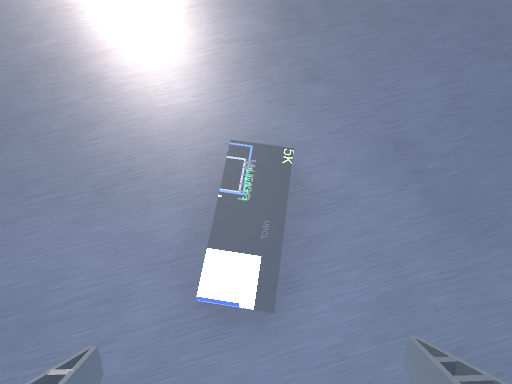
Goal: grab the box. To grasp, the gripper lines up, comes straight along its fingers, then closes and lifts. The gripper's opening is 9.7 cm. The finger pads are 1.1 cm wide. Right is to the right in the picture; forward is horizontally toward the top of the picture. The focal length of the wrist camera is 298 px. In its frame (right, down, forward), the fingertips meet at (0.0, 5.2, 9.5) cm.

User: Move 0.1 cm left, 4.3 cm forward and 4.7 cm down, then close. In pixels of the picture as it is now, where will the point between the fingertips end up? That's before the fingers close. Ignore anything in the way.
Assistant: (252, 249)

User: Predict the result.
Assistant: The fingers miss it, and close on air.

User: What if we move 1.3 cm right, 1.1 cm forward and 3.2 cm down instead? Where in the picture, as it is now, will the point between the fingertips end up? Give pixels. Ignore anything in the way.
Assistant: (284, 317)
